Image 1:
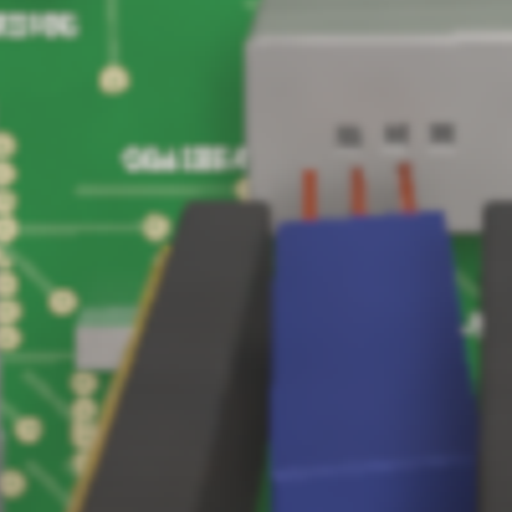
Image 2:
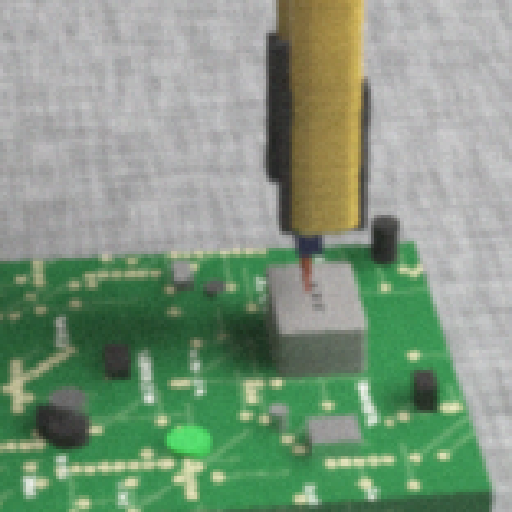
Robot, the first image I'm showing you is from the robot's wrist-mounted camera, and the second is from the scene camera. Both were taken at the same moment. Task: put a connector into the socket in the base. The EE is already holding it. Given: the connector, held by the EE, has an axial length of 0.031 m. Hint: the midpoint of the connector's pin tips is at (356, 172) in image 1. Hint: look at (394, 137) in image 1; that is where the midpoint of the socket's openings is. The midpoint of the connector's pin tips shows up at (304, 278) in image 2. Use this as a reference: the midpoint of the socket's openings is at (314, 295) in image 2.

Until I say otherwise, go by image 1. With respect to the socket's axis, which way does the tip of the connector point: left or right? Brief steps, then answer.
Tip at (356, 172)
30 mm back along its center line: (377, 487)
If it were straight, that would be at (320, 489)
The difference has a component of 56.5 px right
At about 18.34 px/mm, that's 56.5 / 18.34 = 3.1 mm
Its rear end leans asin(3.1 / 30) = 6° that way, so its tip points left
Final answer: Left

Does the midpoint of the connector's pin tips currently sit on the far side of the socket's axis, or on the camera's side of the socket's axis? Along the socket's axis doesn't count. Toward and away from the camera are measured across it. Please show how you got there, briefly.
Image 1: tip at (356, 172), socket at (394, 137)
Image 2: tip at (304, 278), socket at (314, 295)
Let g be the gap along the axis, d the offset away from image 1's camera, and s the offset to the right in image 1
s ≈ -2.6 mm
In image 1 it looks 2.5 mm out along the axis: 0.5 g + 0.87 d + 0.02 s = 2.5
In image 2 it looks 3.0 mm out along the axis: 0.85 g - 0.02 d - 0.52 s = 3.0
Solving: g = 2.0 mm, d = 1.8 mm
Final answer: Far side
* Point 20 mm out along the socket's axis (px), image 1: (381, 315)
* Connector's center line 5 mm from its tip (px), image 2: (305, 255)
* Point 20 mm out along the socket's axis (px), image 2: (317, 195)
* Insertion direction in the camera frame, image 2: [-0.08, 0.86, 0.50]
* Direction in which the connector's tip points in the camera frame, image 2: [-0.10, 0.81, 0.58]
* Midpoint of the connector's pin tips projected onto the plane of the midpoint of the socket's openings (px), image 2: (304, 287)
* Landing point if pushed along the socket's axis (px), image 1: (358, 157)

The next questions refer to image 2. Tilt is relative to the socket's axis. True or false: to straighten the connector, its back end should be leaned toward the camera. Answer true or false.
false

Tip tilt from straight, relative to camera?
6° away from the camera.
